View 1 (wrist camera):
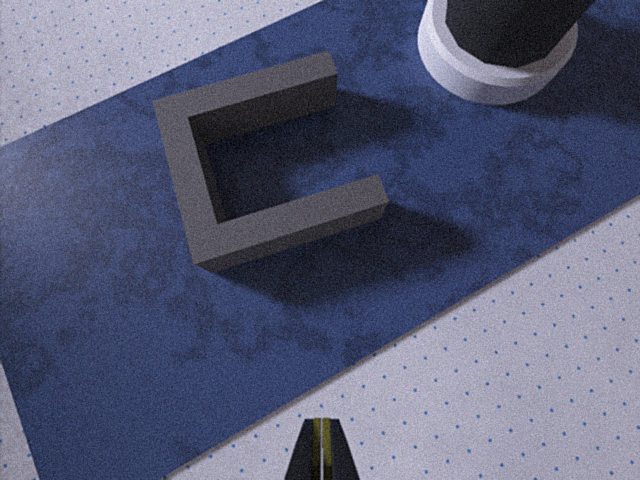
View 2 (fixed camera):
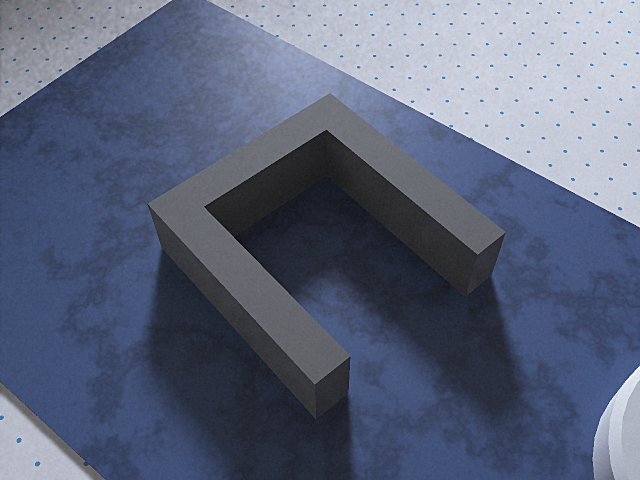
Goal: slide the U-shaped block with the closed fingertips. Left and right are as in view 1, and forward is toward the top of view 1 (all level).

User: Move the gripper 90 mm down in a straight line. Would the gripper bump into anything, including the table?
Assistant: Yes
